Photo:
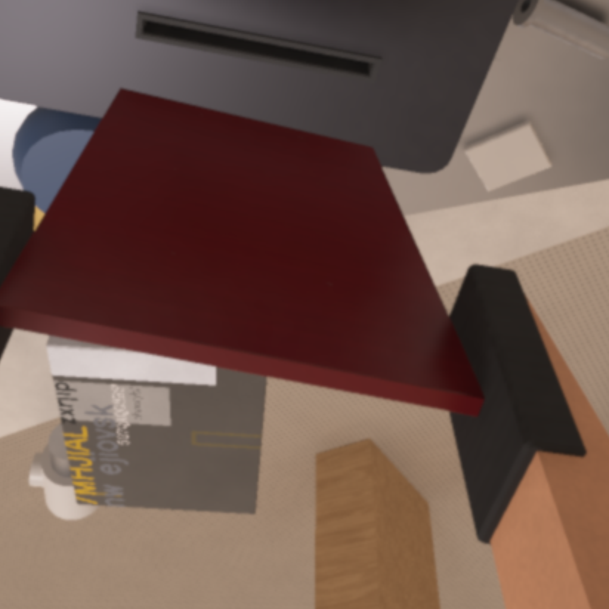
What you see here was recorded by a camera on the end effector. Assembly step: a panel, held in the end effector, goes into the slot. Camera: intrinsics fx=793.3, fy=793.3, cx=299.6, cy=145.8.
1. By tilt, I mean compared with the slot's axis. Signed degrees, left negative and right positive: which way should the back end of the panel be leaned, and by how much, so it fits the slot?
-2°
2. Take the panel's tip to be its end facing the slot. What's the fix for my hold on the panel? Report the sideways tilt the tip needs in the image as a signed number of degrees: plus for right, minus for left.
2°
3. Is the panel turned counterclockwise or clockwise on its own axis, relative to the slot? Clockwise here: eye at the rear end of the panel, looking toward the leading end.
clockwise
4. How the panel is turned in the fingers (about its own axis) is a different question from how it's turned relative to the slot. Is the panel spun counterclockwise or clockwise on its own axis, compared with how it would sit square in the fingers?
clockwise
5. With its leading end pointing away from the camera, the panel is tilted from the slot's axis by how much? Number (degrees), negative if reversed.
+20
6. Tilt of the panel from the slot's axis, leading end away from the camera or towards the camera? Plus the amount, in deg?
away, 20 degrees
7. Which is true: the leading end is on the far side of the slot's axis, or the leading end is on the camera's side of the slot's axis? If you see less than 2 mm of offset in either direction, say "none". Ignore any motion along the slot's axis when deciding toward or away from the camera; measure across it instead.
none
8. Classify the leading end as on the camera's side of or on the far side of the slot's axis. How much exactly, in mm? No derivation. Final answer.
far side, 1.1 mm
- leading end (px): [248, 123]
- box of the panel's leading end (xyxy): [118, 87, 372, 158]
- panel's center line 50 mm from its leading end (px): [247, 207]
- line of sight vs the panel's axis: 17 degrees
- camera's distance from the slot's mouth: 21.6 cm
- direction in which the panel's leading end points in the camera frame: [-0.06, -0.33, 0.94]
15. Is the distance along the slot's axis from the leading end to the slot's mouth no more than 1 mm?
no
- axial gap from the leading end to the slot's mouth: 32.5 mm
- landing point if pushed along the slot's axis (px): [256, 52]
